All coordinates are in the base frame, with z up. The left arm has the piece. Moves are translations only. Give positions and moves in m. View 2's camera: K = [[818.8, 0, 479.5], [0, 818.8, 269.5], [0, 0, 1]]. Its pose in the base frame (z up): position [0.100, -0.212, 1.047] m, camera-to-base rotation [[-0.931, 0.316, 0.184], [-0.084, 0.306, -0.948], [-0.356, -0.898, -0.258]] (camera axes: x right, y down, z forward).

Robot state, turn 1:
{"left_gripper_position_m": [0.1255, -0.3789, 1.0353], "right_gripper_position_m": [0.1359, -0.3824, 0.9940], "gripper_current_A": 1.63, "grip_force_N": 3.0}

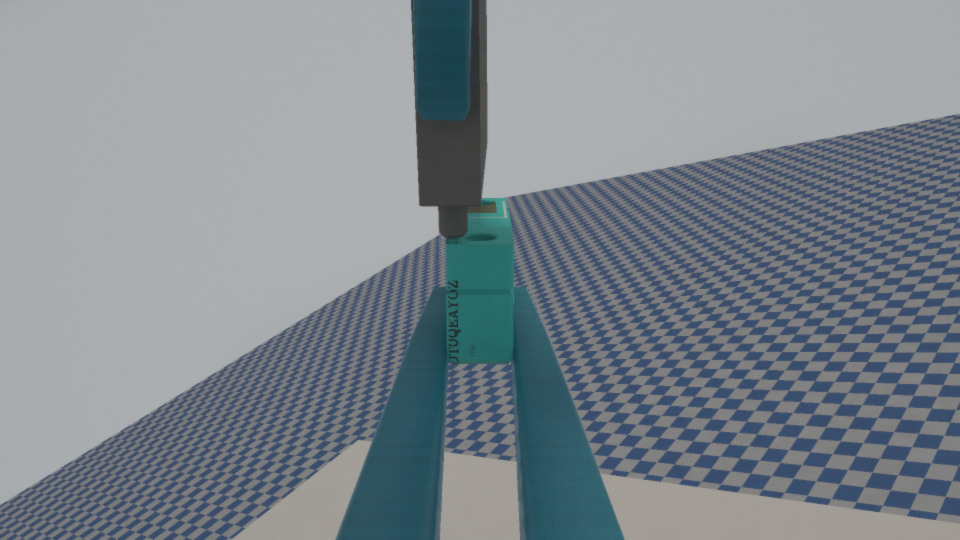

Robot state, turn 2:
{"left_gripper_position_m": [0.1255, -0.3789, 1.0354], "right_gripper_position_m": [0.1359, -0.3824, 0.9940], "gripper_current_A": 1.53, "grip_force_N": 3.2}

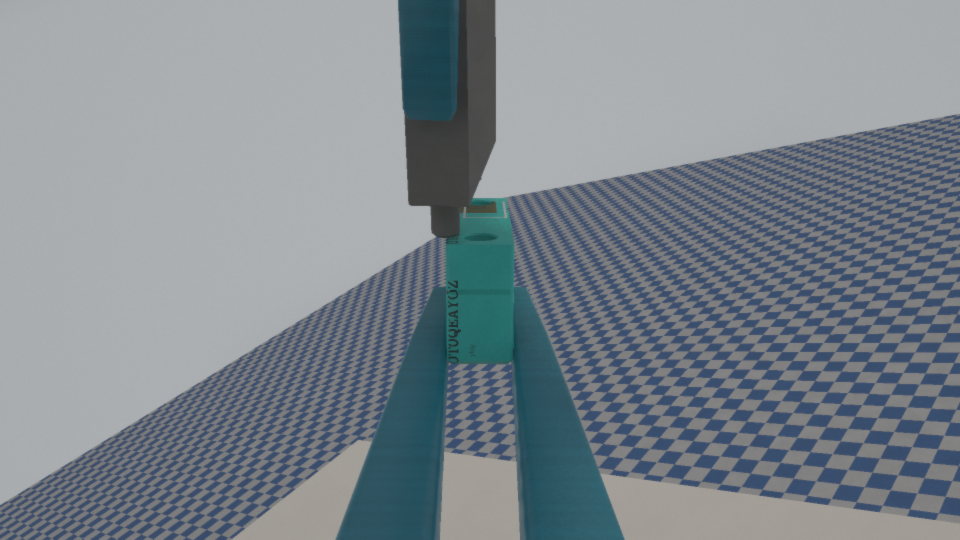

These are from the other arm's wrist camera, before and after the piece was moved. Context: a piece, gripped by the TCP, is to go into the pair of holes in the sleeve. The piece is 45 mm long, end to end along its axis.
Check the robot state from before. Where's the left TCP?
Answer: [0.1255, -0.3789, 1.0354]

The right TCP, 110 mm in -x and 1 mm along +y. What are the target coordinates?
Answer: [0.0259, -0.3814, 0.9940]

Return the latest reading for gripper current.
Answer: 1.53 A
